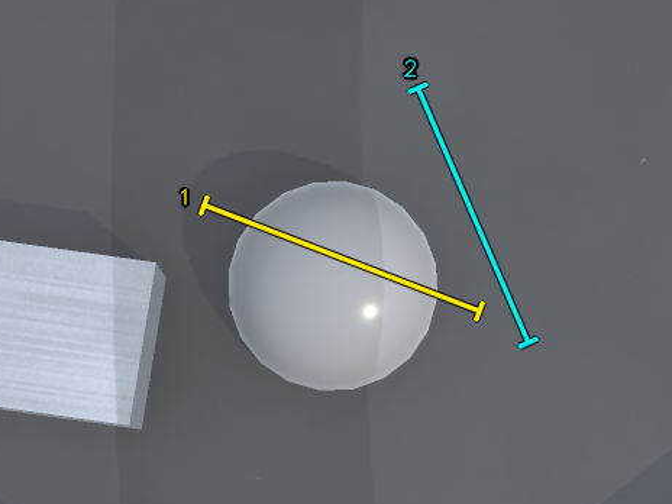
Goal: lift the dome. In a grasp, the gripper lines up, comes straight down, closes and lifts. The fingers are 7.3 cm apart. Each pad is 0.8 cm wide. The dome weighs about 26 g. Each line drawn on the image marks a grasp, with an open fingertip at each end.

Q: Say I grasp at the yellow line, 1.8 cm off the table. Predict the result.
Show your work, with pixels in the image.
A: Open fingertips: [204, 205] and [479, 311]
Way in: clear.
The fingers overlap it by 0.9 cm from their tips.
They meet a corner or a slope.
That's too steep for friction to hold.
Answer: It slips out of the fingers as they lift.
